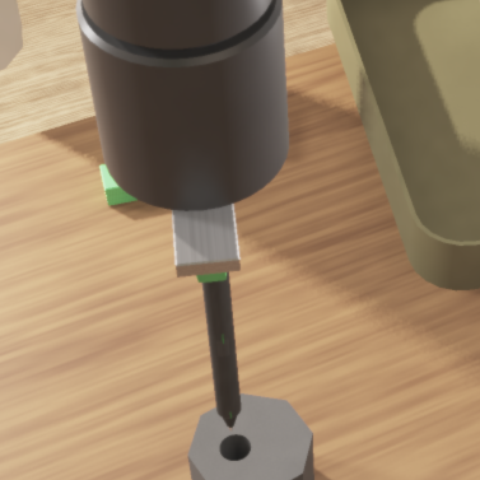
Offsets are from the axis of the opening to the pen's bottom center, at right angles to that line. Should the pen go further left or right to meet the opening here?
right
